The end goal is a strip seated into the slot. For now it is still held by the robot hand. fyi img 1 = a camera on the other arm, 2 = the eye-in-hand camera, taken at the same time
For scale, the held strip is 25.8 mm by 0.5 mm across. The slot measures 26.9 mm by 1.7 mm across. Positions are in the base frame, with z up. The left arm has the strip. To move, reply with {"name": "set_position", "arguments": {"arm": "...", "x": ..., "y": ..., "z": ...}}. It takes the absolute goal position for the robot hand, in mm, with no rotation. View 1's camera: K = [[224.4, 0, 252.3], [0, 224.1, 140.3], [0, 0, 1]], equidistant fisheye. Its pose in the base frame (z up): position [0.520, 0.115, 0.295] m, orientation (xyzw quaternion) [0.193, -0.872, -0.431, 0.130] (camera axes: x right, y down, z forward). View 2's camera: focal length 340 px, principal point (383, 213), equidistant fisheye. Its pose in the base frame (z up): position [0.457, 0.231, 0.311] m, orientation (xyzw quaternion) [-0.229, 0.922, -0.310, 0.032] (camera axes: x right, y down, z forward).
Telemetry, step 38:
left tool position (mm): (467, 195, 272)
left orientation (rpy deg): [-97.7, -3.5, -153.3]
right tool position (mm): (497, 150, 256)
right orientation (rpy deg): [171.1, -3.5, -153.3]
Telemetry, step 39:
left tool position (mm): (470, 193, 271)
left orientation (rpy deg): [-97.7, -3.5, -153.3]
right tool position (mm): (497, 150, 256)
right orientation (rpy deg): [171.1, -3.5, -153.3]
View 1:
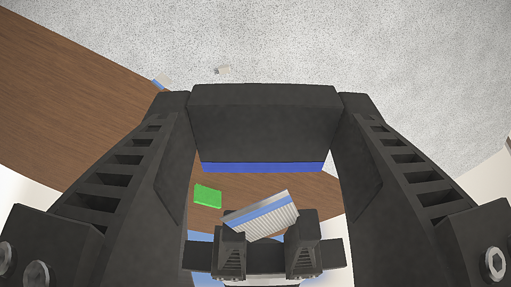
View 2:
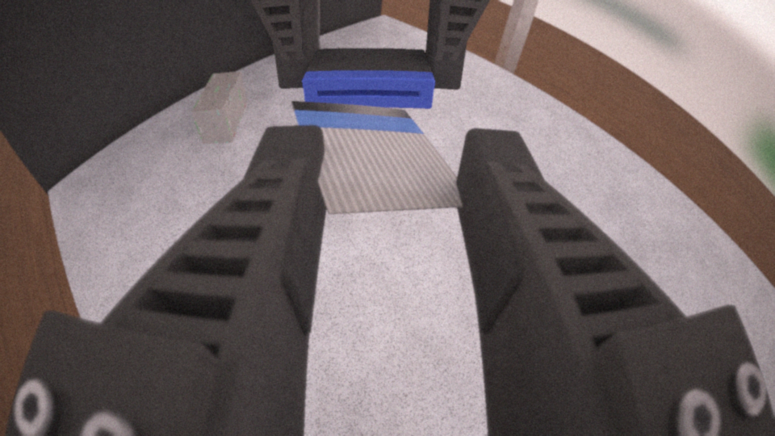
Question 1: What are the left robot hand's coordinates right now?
(470, 193, 271)

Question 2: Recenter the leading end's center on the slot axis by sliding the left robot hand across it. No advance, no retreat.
{"name": "set_position", "arguments": {"arm": "left", "x": 467, "y": 192, "z": 266}}
